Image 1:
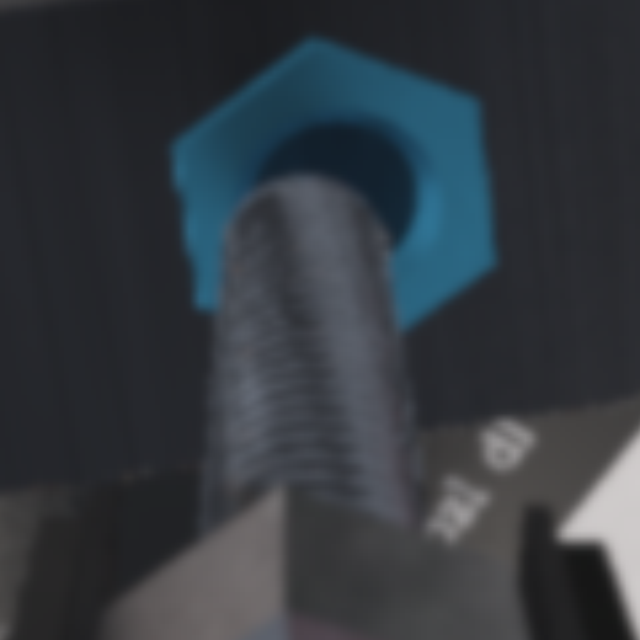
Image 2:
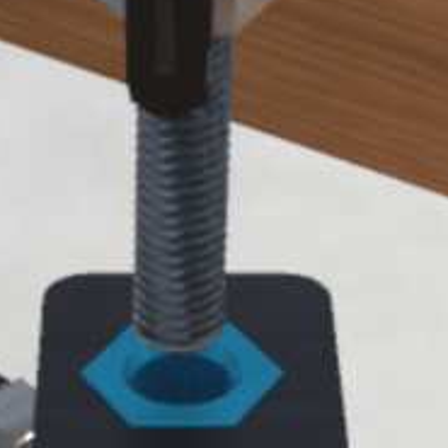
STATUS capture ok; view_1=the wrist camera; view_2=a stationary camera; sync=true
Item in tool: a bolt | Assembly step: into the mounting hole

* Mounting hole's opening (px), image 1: x=337, y=207
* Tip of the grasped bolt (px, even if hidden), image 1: x=304, y=249
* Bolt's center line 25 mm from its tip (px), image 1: x=308, y=375
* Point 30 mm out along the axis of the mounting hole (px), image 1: x=365, y=340
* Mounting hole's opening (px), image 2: x=182, y=370
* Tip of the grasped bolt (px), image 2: x=178, y=328
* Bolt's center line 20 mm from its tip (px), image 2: x=180, y=230
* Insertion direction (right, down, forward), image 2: [-0.03, 0.93, 0.38]
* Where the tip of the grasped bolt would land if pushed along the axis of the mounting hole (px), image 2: x=177, y=384
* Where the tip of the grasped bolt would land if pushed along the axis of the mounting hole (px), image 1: x=297, y=205

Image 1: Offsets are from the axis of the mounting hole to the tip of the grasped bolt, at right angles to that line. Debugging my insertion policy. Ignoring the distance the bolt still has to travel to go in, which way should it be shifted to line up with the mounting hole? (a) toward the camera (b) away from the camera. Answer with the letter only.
b

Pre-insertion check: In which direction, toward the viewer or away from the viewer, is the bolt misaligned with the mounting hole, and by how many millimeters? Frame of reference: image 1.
Toward the viewer, 1.0 mm

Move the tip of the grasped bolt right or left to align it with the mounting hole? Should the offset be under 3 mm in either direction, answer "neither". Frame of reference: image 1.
Right

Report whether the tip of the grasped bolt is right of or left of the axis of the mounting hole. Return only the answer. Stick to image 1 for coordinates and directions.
Left

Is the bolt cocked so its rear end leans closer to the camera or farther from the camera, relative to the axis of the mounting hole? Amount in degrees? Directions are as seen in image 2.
3° closer

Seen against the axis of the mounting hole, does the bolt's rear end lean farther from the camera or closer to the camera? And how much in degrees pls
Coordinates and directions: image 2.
3° closer
